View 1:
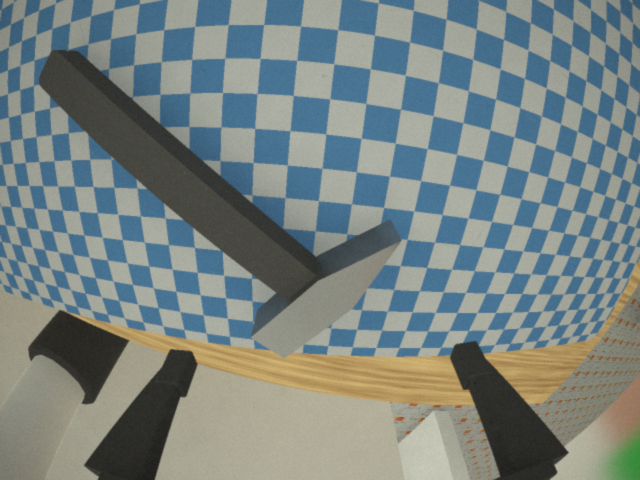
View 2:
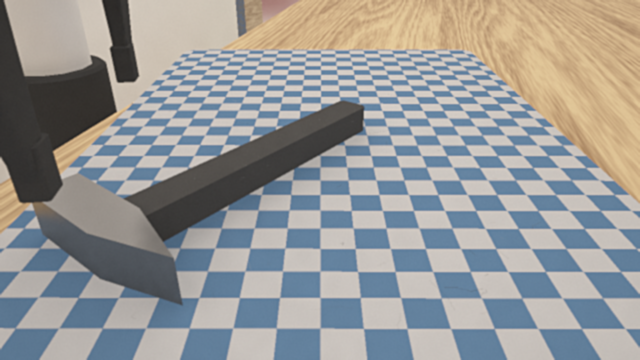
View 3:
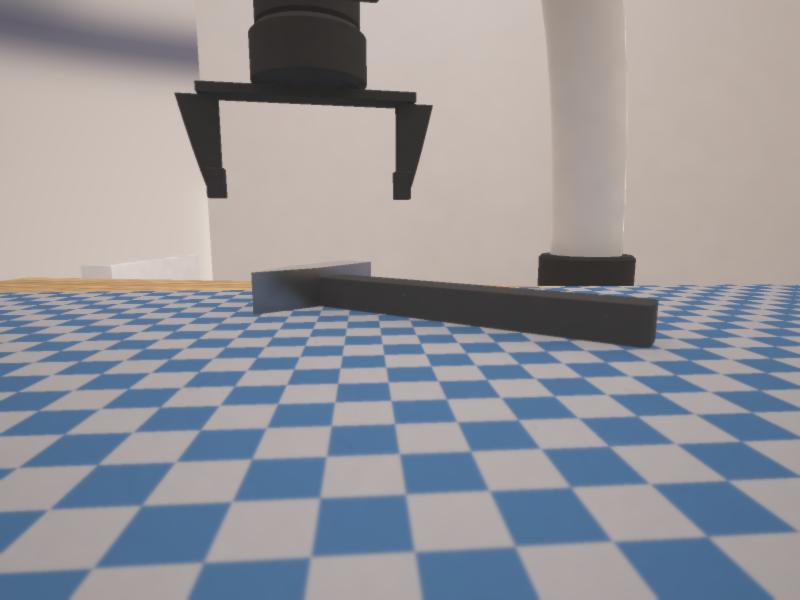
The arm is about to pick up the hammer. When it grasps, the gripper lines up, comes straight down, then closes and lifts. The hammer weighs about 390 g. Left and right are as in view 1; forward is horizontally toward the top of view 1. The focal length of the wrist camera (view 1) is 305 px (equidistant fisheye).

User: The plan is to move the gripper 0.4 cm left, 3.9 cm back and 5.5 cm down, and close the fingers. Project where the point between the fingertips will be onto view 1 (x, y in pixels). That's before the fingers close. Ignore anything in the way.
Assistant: (314, 334)

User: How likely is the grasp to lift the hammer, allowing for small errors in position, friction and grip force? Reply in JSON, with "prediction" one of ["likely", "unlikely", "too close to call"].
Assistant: {"prediction": "unlikely"}

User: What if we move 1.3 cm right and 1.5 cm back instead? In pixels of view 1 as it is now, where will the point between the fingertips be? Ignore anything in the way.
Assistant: (355, 383)

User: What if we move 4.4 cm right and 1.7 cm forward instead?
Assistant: (444, 324)

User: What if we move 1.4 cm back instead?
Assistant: (323, 382)

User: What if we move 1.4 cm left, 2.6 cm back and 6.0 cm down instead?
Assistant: (297, 313)

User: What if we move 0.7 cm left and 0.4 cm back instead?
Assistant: (305, 368)

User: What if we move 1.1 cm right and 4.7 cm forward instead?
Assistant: (364, 251)

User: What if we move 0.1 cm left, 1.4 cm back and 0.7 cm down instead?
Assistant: (321, 370)

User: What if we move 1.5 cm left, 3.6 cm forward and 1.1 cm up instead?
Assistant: (272, 307)
